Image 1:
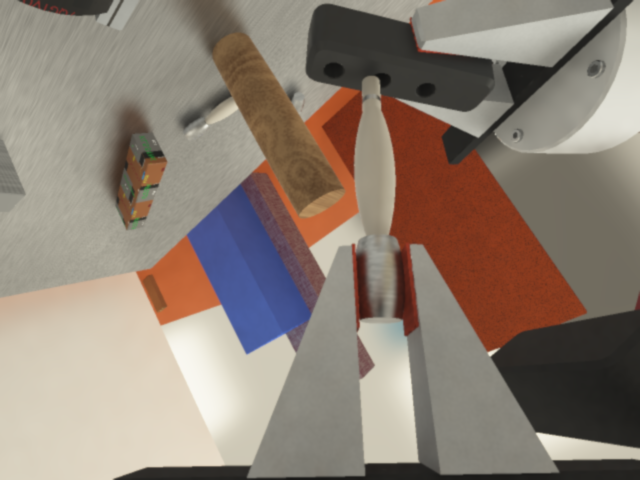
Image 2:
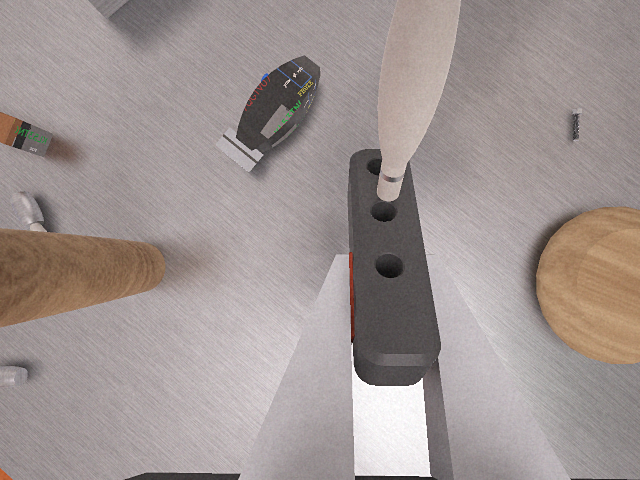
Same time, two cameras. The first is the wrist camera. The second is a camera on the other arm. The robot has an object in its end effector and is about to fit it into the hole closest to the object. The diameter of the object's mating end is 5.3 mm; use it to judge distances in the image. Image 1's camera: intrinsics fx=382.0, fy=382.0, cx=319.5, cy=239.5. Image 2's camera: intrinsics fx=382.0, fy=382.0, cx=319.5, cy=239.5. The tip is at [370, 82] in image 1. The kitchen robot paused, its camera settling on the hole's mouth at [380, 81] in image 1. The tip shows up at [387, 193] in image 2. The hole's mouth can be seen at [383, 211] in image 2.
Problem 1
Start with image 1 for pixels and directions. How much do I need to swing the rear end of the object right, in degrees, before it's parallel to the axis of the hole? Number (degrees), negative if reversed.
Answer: -2

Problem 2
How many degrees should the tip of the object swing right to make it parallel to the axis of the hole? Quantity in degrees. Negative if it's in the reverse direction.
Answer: 2

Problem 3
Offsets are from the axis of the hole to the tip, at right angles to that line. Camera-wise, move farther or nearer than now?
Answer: Farther

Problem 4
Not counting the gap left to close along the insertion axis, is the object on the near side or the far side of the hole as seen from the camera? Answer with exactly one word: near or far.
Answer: near

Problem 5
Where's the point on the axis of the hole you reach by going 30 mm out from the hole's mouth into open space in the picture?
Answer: [381, 165]

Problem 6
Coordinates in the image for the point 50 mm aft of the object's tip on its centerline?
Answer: [377, 237]

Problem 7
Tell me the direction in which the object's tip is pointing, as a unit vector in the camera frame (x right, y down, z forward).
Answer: [0.01, -0.94, 0.35]

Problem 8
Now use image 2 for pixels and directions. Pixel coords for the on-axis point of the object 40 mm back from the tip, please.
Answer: [425, 19]

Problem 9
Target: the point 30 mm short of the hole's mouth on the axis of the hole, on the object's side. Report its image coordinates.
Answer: [405, 100]

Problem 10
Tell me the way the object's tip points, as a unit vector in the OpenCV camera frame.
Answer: [0.01, 0.54, 0.84]

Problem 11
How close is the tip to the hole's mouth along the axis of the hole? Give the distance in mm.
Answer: 2 mm

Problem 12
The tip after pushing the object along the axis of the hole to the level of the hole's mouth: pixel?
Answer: [386, 199]

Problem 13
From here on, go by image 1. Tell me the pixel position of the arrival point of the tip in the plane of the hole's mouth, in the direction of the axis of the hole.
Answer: [370, 76]

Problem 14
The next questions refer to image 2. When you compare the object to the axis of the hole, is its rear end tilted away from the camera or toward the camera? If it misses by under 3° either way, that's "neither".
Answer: neither

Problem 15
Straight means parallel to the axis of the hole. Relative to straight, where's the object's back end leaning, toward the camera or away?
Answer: It's leaning toward the camera.
